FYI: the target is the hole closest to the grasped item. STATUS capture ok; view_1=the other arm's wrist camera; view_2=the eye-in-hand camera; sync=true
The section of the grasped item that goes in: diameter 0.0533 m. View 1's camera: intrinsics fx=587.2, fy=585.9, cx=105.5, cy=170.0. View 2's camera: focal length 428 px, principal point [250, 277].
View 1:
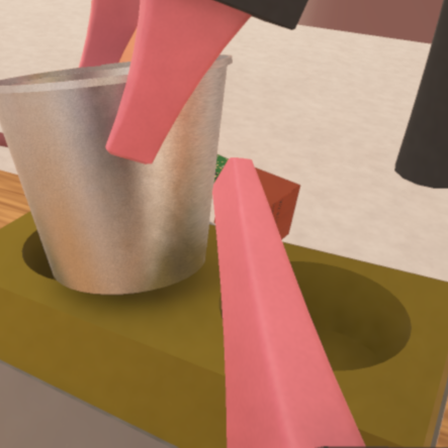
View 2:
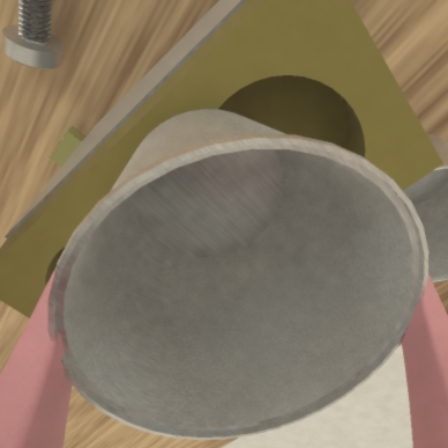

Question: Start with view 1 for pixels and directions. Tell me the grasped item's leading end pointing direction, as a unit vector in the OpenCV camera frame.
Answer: [0.11, 0.97, 0.22]

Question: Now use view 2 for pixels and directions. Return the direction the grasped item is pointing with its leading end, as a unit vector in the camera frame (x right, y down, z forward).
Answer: [-0.22, -0.58, 0.78]

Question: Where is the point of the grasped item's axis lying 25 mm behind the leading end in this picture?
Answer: [221, 228]

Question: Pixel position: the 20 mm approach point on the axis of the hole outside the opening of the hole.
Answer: [289, 191]

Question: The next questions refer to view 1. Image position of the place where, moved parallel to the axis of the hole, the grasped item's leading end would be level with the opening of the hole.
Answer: [129, 272]

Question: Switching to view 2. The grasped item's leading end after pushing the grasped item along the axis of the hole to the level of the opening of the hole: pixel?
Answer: [209, 185]

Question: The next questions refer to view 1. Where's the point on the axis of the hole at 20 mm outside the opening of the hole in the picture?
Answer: [89, 197]

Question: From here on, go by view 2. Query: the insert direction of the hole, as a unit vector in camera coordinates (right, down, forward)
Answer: [-0.05, -0.60, 0.80]

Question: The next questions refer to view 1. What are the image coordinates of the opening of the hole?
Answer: [93, 243]

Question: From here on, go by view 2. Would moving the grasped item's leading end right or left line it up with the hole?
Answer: right

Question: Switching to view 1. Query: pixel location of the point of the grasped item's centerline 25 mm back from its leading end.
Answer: [120, 192]

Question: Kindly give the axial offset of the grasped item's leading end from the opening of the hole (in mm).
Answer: 5

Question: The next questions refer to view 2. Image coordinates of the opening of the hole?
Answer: [282, 164]

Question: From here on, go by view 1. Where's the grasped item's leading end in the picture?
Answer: [128, 261]

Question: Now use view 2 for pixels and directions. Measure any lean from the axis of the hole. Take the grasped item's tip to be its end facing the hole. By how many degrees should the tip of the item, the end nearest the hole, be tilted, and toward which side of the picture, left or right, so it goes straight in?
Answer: 9.9° to the right

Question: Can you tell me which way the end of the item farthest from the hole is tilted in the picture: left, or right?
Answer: Right

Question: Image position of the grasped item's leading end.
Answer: [208, 191]

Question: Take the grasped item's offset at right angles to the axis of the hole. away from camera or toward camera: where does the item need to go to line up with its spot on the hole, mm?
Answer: toward camera, 5 mm

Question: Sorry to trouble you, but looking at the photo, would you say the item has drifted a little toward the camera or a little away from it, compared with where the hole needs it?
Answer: away

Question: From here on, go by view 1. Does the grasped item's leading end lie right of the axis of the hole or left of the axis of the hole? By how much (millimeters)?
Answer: 12 mm right

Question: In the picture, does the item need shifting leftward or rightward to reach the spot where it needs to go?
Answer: It needs shifting leftward.
